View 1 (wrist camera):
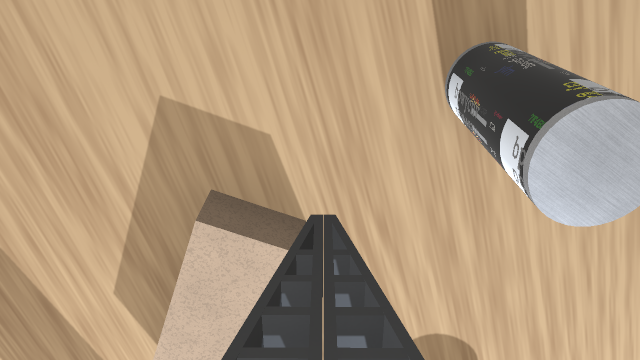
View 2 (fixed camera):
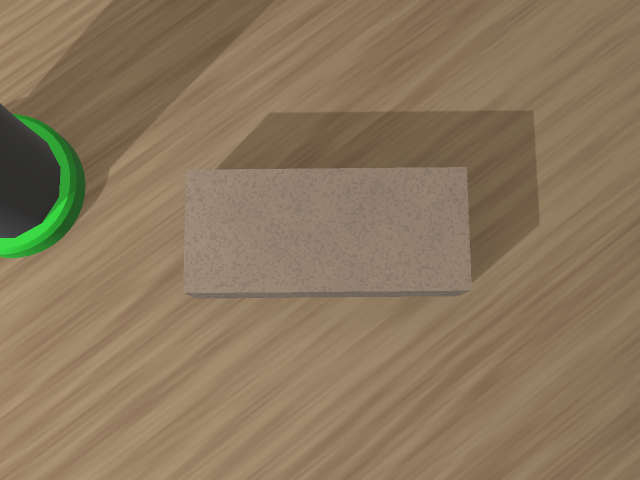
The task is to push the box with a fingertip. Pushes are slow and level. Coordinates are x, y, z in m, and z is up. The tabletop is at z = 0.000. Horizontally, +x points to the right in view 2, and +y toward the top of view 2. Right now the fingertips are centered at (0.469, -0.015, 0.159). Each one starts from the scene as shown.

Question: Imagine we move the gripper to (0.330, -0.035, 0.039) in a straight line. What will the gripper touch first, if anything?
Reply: The box

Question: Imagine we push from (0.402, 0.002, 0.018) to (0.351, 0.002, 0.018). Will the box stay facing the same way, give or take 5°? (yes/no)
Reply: yes

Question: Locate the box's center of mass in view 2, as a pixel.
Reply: (326, 235)

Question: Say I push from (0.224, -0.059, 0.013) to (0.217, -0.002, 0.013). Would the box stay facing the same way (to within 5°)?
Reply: No.

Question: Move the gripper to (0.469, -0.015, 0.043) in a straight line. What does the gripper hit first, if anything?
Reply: Nothing

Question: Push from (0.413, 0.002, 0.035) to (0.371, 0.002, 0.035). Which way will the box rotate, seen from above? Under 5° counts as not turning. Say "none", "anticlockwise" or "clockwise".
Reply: none

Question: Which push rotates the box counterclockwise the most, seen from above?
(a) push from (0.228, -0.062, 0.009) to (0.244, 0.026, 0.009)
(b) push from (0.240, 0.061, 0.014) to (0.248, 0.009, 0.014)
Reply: (b)
